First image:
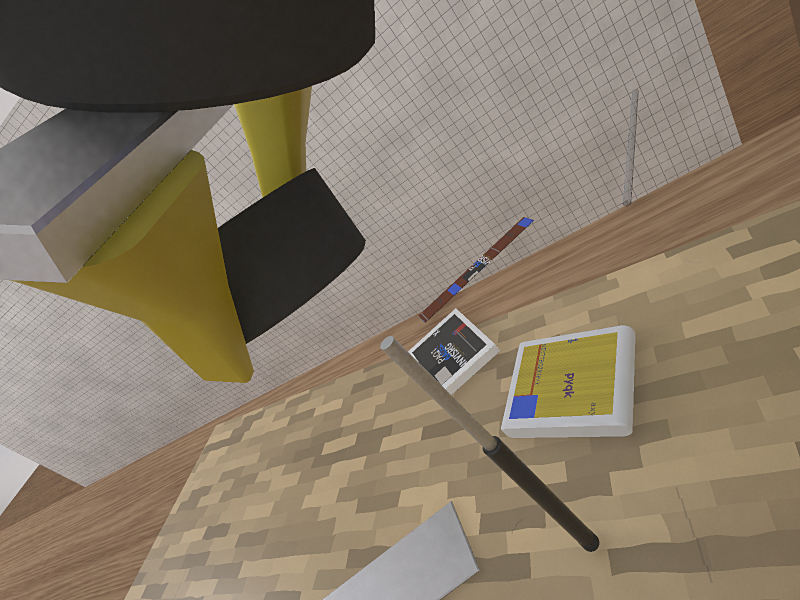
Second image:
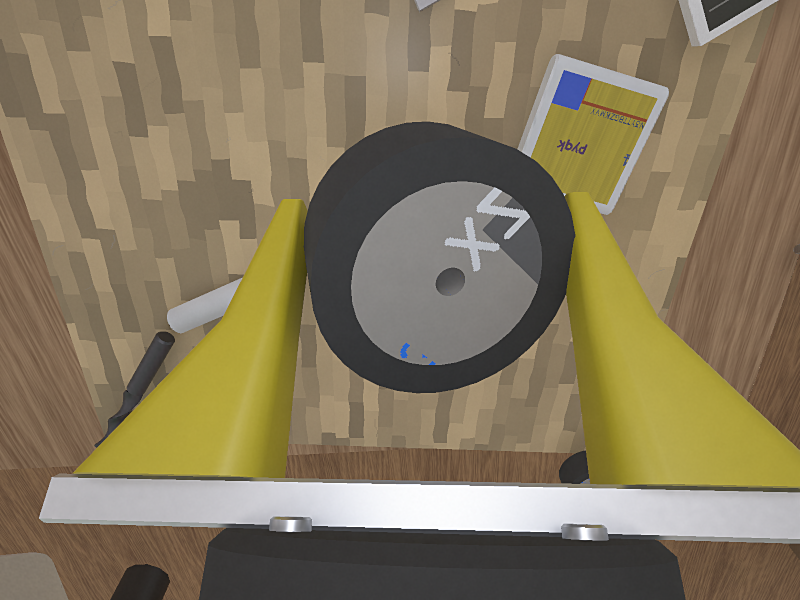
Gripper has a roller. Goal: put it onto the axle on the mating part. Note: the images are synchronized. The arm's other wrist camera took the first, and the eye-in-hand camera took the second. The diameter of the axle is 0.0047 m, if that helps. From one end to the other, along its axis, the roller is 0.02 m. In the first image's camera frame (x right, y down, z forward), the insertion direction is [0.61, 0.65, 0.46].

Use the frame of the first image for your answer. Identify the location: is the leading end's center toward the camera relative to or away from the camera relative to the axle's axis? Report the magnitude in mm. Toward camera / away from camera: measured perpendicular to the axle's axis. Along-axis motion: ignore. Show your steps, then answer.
The first image: leading end at (290, 297), axle at (386, 342)
The second image: leading end at (416, 239), axle at (455, 203)
Let g be the gap along the axis, d the offset away from the first image's camera, and s the offset downward in the first image
s ≈ 8.3 mm
In the first image it looks 23.3 mm out along the axis: 0.87 g + 0.5 d - 0.02 s = 23.3
In the second image it looks -9.4 mm across the axis (right is positive): 0.95 d - 0.3 s = -9.4
Solving: g = 31.2 mm, d = -7.3 mm
So: toward, 7.3 mm
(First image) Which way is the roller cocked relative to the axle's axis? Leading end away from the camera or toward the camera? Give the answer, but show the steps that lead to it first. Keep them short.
If it were straight, the roller would be seen about 72° from end-on
It's seen about 83° from end-on
Its tail end leans 83 - 72 = 11° away from the camera, so its leading end points toward the camera
So: toward
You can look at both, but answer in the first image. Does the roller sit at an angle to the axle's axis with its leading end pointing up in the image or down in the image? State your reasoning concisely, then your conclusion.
Leading end at (290, 297)
10 mm back along its center line: (262, 261)
If it were straight, that would be at (257, 267)
The difference has a component of 7.1 px up in the image
At about 4.54 px/mm, that's 7.1 / 4.54 = 1.6 mm
Its tail end leans asin(1.6 / 10) = 9° that way, so its leading end points down in the image
So: down
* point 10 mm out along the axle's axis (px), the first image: (363, 320)
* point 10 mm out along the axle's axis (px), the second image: (460, 215)
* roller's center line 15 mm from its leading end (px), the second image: (440, 270)
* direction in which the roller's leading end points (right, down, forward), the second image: [-0.24, -0.45, 0.86]
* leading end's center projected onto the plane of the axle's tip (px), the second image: (413, 197)
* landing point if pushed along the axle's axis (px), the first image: (375, 374)
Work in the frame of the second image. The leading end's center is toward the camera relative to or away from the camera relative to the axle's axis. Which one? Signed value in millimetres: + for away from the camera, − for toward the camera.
-4.3
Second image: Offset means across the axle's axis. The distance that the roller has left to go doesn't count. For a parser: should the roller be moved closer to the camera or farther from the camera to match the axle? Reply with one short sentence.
It should be moved farther from the camera.
